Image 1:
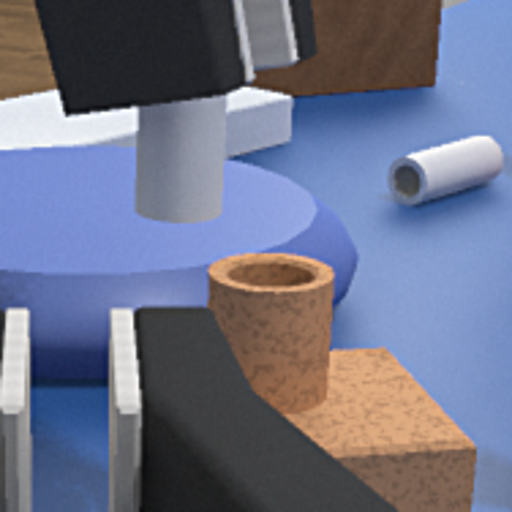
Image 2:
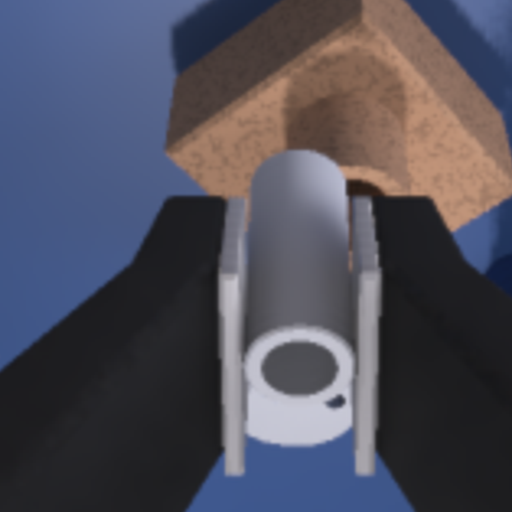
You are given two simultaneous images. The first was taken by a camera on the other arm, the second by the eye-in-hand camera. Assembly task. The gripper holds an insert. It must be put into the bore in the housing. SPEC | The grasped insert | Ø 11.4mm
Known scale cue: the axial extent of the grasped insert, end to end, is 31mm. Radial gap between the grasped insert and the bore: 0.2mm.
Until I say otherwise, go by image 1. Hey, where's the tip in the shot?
x=178, y=210
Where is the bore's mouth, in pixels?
x=271, y=271
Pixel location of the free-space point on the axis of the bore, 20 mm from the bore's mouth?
x=277, y=124
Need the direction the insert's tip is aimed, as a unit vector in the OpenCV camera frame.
[-0.02, 0.92, 0.39]
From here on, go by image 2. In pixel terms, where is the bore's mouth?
x=348, y=219
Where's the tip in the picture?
x=298, y=189
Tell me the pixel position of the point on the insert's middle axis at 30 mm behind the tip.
x=299, y=363
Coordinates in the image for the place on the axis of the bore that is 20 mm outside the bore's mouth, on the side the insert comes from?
x=354, y=320
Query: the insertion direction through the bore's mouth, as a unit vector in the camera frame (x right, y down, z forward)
[-0.01, -0.62, 0.78]
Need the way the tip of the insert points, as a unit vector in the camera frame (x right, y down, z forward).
[-0.01, -0.64, 0.77]
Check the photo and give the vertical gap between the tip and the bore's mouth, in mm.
9 mm
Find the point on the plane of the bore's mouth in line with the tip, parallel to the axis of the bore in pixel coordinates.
x=297, y=149
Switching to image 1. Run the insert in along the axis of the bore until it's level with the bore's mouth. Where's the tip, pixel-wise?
x=176, y=272
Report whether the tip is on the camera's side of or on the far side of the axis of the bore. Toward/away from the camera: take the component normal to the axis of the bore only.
Camera's side
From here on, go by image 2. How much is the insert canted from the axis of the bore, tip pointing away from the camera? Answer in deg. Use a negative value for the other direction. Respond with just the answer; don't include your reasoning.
-1
